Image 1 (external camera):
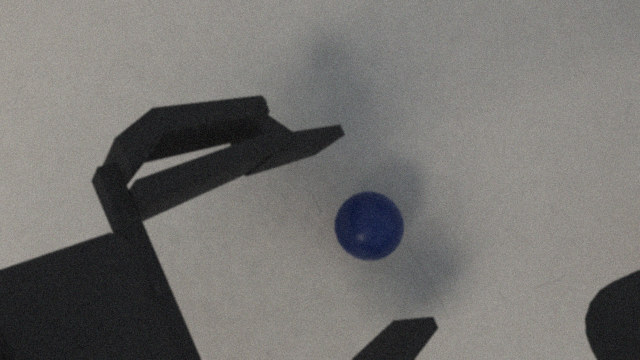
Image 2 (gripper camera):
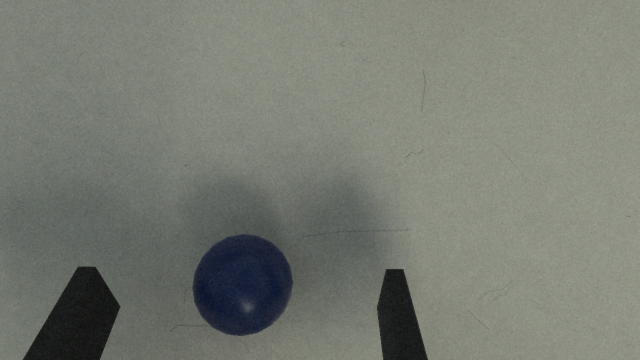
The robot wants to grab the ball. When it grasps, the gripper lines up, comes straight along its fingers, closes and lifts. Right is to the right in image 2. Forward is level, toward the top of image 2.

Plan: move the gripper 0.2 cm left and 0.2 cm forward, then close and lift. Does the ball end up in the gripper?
Yes.
